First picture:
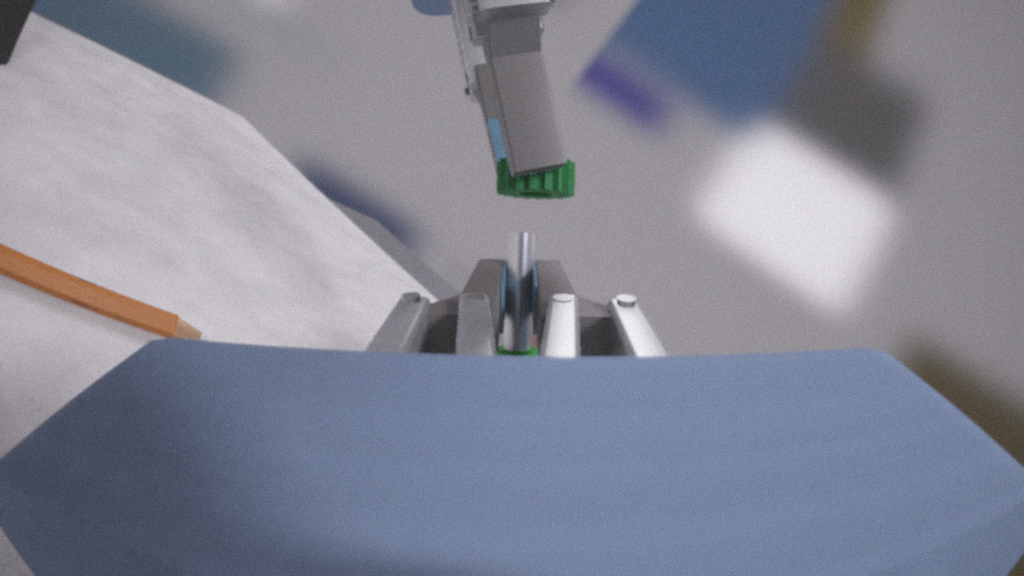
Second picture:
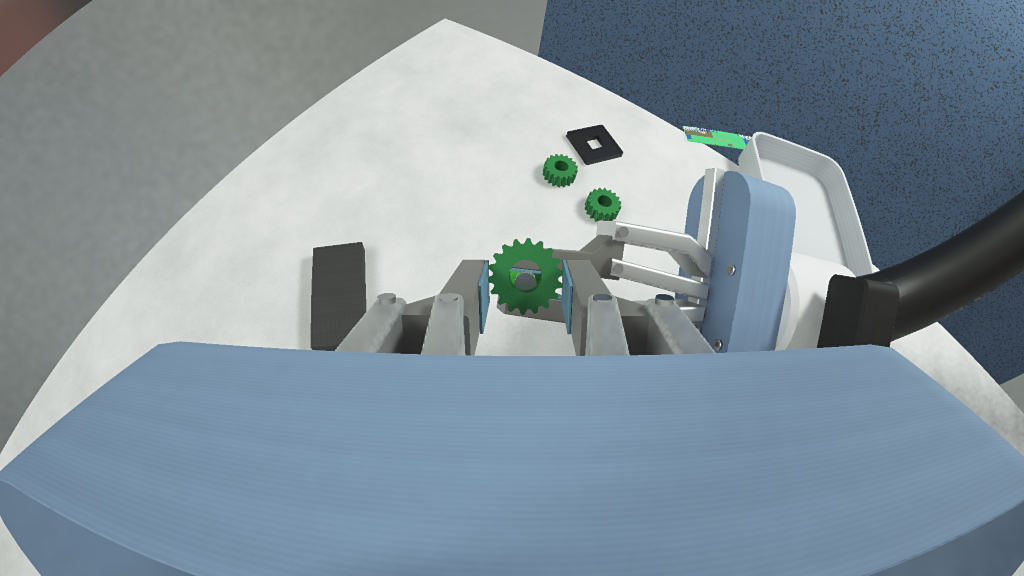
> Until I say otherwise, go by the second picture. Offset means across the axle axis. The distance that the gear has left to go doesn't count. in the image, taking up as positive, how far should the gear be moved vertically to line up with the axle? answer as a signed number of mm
-4.2 mm
